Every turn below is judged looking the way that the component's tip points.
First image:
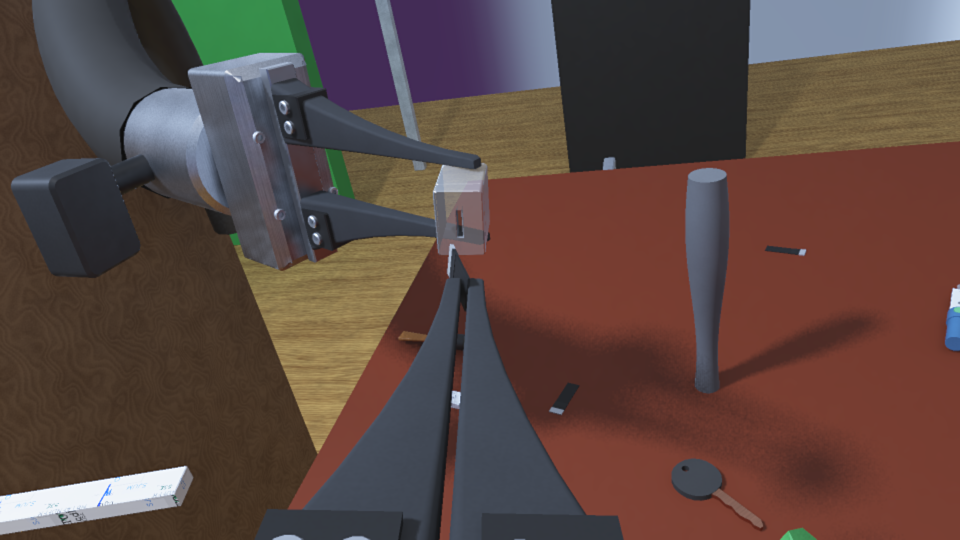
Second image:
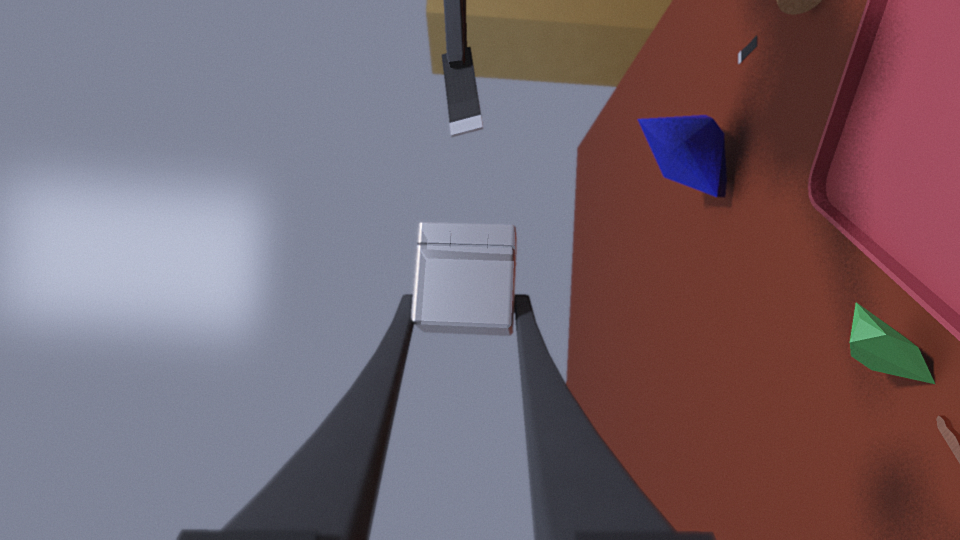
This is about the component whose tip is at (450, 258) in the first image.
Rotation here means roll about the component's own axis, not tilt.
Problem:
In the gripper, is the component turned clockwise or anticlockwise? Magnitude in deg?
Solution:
5 degrees clockwise
